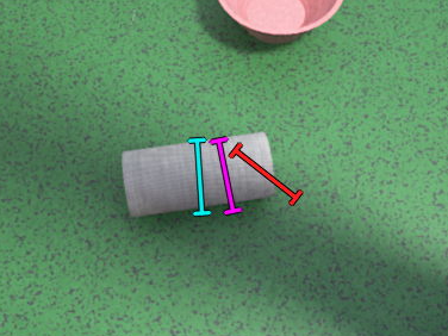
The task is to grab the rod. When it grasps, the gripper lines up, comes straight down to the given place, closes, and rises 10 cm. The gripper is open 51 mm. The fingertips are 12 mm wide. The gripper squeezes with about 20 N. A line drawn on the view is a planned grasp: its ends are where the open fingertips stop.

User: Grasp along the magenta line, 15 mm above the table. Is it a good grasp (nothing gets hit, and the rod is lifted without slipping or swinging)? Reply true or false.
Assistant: true
